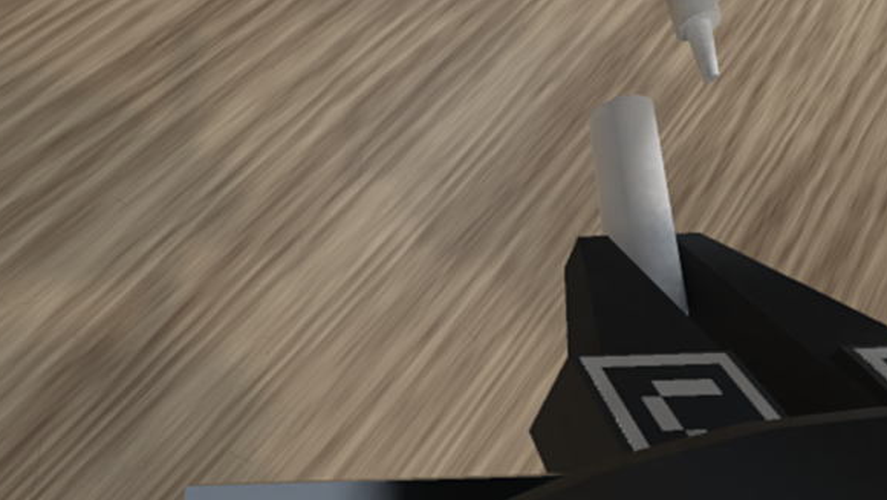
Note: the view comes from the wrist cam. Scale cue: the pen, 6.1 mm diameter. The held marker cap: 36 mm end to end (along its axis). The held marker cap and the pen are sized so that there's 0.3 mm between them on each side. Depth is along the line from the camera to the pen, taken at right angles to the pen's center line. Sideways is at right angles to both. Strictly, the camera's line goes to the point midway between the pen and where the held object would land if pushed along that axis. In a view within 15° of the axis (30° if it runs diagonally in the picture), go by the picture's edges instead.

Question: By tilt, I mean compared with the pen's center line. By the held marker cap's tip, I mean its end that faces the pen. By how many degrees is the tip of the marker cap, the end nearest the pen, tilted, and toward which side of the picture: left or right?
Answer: 2° to the right
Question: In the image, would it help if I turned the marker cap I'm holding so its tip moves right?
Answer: No
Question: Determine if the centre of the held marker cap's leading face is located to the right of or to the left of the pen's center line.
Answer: left
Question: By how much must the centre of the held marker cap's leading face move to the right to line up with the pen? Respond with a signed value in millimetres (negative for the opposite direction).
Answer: 11.4
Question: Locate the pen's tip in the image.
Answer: (711, 79)
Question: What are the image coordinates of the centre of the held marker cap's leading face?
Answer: (619, 112)
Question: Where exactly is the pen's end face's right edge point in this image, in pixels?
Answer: (719, 76)
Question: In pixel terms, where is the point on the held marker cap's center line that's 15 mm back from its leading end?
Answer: (631, 197)
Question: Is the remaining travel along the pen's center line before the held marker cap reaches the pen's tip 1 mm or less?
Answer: yes
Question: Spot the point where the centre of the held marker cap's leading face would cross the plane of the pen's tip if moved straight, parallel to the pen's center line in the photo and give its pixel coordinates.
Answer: (619, 111)
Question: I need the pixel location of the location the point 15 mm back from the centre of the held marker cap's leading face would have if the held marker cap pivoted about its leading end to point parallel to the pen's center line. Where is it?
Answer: (635, 197)
